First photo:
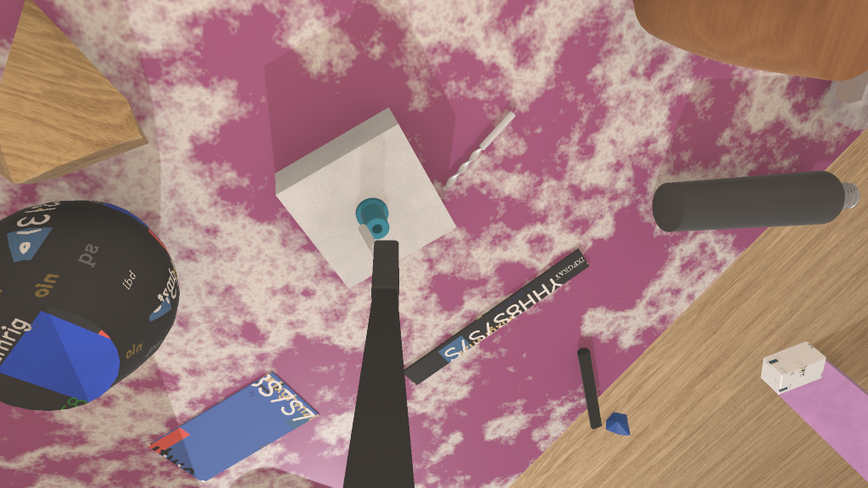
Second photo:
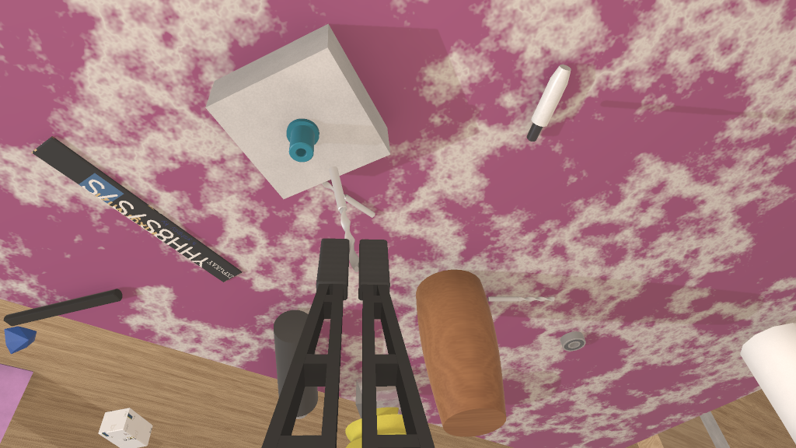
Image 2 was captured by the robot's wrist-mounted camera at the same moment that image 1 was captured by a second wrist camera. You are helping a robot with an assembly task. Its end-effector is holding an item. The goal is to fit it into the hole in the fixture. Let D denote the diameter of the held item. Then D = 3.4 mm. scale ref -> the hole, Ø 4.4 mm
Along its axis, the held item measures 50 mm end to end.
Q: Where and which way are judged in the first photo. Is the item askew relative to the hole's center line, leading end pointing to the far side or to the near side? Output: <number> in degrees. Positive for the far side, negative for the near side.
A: +8.0
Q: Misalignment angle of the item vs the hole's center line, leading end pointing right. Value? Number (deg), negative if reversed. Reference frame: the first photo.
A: -5.6
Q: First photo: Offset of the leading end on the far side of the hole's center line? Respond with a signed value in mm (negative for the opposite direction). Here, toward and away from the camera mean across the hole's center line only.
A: -15.6
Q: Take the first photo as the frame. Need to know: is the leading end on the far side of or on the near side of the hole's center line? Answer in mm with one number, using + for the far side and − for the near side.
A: -15.6
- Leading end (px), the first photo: (362, 228)
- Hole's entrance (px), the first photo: (377, 229)
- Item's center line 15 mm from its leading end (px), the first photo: (370, 242)
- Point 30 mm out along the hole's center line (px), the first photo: (390, 267)
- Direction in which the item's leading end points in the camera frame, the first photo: [-0.31, -0.36, 0.88]
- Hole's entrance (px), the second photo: (301, 153)
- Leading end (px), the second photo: (333, 168)
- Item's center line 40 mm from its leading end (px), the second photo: (351, 247)
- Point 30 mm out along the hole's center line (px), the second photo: (297, 199)
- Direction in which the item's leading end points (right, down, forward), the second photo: [-0.23, -0.73, 0.64]
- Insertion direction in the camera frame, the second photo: [-0.08, -0.70, 0.71]
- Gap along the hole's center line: 22.3 mm
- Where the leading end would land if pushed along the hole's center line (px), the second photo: (333, 135)
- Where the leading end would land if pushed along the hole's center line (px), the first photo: (355, 201)
